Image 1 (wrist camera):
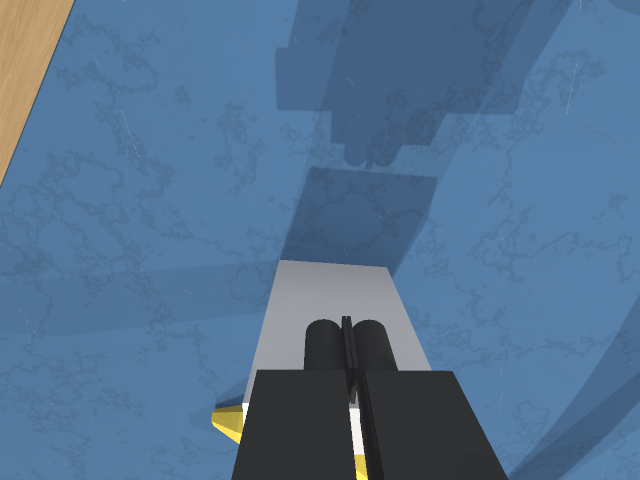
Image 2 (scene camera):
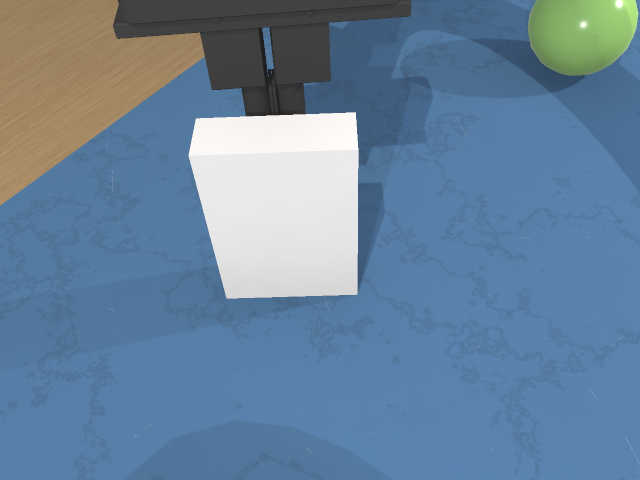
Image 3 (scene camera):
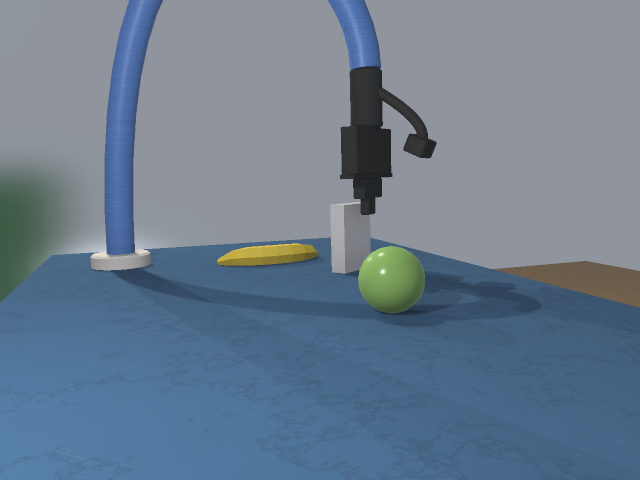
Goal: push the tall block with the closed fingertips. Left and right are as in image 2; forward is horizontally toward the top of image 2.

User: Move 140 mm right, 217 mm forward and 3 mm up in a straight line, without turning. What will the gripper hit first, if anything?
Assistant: Nothing
